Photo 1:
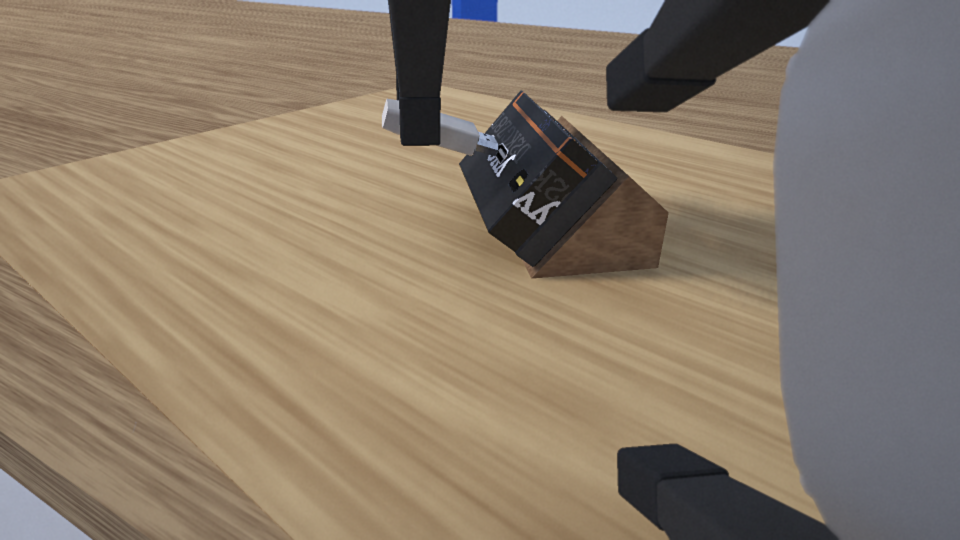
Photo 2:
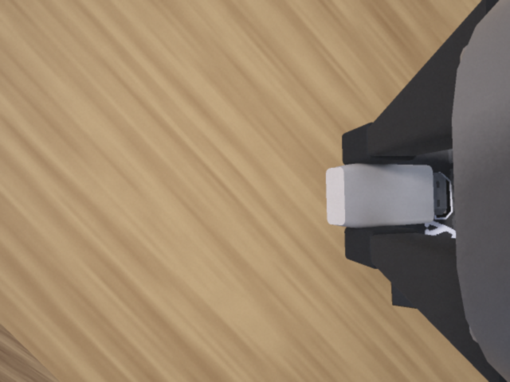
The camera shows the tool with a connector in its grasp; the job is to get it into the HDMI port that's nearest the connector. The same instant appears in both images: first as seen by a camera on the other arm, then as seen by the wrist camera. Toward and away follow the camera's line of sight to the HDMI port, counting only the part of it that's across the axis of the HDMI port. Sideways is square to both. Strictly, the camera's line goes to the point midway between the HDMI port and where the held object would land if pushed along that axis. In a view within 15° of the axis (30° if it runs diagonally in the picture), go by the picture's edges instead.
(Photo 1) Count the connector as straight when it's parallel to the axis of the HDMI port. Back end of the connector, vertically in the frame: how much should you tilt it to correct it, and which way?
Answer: 22°, up

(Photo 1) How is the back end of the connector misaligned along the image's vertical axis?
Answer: Tilted down

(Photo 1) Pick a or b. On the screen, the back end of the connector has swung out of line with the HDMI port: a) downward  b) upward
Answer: a

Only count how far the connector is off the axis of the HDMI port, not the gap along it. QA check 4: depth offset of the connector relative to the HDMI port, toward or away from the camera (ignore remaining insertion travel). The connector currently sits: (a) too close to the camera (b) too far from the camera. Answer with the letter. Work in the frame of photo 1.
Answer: b

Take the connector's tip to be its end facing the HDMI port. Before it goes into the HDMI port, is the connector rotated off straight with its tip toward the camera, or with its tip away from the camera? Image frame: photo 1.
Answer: It's rotated with its tip toward the camera.
